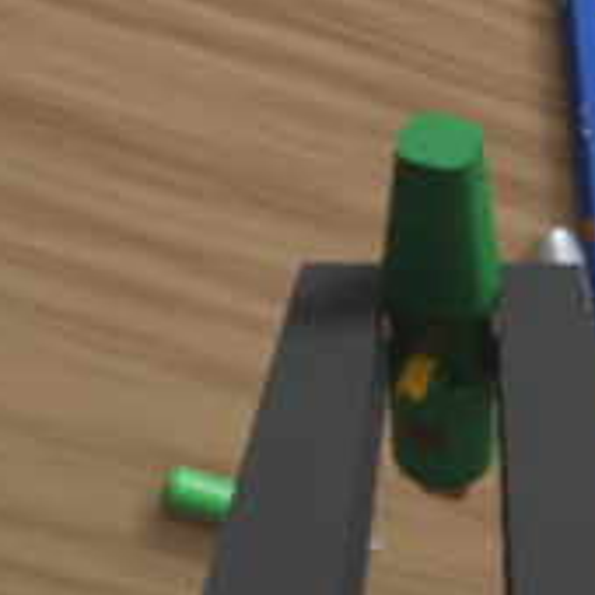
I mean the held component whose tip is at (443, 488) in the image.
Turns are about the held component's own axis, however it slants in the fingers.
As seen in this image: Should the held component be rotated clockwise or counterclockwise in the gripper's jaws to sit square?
counterclockwise

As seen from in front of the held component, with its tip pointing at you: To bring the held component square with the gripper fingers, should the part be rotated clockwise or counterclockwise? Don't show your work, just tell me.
clockwise
